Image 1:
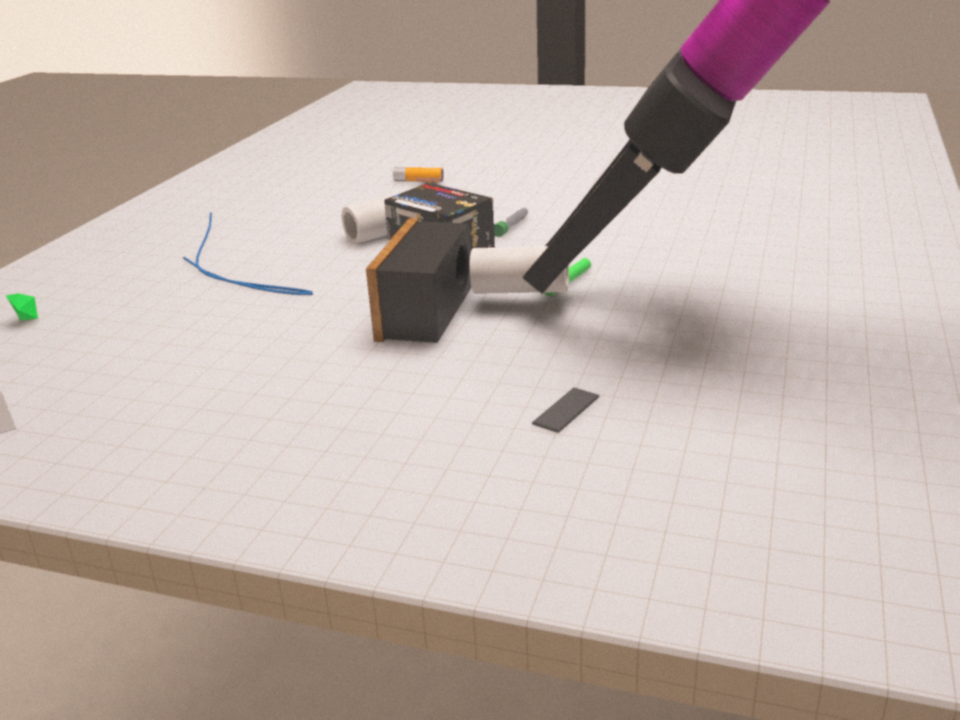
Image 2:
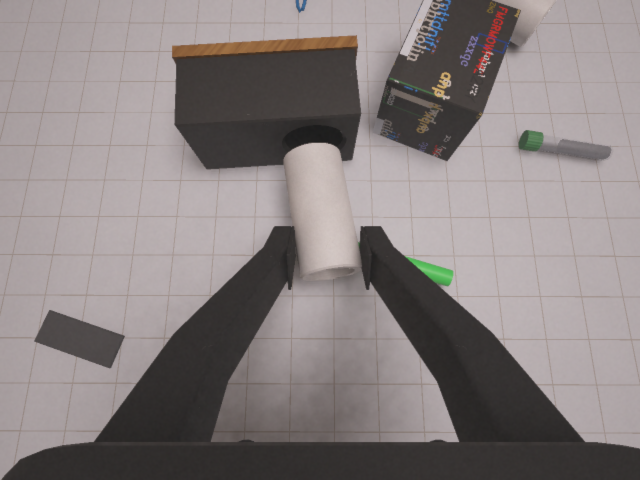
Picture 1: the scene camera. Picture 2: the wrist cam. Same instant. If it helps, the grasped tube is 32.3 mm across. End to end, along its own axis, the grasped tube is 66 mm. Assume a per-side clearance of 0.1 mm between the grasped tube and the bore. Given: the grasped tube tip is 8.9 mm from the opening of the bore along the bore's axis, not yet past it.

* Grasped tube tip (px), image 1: (474, 271)
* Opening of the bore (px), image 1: (462, 267)
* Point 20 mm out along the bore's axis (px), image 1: (489, 269)
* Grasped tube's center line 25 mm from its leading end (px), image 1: (508, 270)
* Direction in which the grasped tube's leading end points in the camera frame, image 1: [-0.98, 0.01, 0.18]
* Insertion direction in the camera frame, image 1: [-0.97, -0.08, 0.24]
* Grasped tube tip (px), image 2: (311, 158)
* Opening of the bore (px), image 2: (314, 142)
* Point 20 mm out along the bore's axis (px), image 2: (316, 175)
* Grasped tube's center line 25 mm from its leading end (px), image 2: (318, 199)
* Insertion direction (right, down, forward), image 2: [-0.07, -0.97, 0.24]
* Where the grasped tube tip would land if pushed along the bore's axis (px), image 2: (310, 144)
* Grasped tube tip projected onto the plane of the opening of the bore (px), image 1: (462, 270)
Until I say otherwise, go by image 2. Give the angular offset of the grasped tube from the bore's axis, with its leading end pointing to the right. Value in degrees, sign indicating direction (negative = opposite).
-5.3
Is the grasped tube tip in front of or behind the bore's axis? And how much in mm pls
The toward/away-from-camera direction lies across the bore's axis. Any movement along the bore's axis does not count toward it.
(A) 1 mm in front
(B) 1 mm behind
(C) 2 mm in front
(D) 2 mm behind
D
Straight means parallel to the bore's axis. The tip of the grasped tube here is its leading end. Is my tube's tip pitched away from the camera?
Yes.
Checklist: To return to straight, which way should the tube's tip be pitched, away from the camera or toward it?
The tip should be pitched 2.6° toward the camera.
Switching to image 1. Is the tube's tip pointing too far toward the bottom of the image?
Yes
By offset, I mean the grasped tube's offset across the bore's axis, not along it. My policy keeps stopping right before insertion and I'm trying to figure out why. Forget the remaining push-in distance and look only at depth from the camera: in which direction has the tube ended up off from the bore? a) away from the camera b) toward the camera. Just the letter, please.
b
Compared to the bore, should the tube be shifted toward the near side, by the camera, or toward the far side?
Toward the far side, 1 mm.
